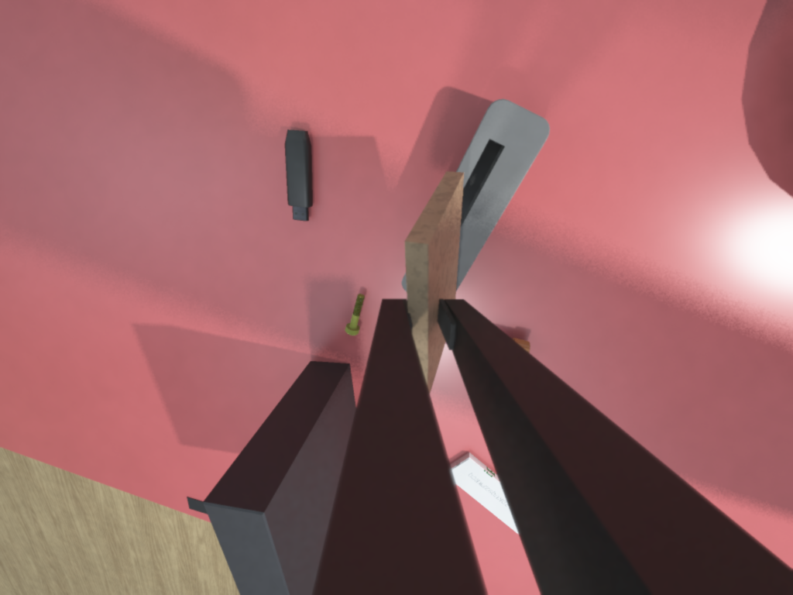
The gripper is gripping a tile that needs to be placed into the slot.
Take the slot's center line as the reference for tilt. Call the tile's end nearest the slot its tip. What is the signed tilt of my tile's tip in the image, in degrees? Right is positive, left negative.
7°
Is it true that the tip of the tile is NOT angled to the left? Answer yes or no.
yes
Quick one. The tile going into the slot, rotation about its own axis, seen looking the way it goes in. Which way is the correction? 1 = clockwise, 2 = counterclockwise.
1
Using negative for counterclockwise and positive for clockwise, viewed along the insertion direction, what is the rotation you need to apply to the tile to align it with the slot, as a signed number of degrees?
+23°
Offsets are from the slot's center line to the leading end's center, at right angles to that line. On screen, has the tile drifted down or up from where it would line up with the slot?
Down
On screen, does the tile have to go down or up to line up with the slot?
Up
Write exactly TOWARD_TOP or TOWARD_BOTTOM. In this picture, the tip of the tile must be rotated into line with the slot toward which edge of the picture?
TOWARD_BOTTOM
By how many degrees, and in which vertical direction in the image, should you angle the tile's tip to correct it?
15° down
